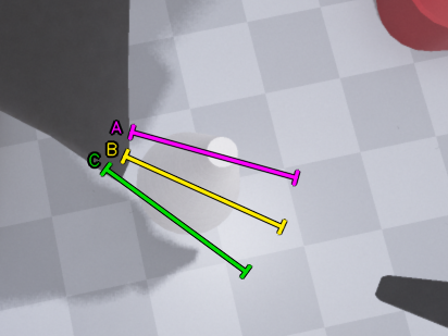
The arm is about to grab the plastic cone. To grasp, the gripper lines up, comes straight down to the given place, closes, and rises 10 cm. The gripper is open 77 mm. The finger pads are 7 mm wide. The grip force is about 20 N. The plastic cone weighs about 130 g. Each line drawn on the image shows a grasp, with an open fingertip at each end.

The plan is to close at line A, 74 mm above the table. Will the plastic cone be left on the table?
No
